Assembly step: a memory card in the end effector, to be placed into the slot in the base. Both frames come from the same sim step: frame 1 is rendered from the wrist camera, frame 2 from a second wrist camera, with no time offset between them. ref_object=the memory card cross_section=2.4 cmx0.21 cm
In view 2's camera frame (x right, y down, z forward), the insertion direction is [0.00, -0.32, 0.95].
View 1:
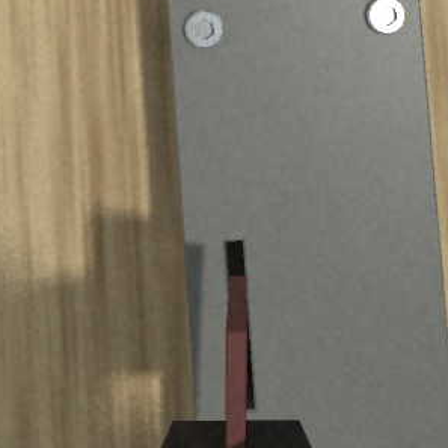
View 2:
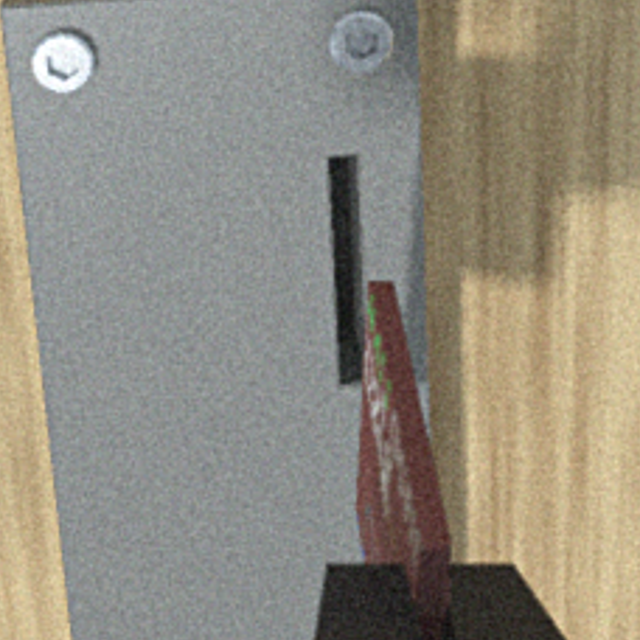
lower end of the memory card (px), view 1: [238, 373]
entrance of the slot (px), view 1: [239, 326]
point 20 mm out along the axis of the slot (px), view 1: [239, 380]
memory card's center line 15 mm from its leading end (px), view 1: [237, 408]
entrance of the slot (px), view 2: [348, 274]
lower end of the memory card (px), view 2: [373, 397]
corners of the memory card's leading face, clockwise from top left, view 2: [368, 279], [393, 279], [378, 506], [355, 506]
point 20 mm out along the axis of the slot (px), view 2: [370, 373]
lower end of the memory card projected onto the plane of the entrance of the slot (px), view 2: [349, 287]
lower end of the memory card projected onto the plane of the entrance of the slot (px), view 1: [238, 315]
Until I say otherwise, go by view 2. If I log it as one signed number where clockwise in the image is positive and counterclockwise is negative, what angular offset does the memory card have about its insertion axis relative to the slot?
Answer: 4°
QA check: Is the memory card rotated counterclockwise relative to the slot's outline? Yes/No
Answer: No
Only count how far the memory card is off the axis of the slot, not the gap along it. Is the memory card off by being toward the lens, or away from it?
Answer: Away from the lens, 1.5 mm.
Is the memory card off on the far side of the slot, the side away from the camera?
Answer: Yes
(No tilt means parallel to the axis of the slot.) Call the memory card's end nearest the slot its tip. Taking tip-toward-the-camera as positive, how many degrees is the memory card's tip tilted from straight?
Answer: 7 degrees
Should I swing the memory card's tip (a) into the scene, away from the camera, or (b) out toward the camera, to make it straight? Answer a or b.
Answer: a
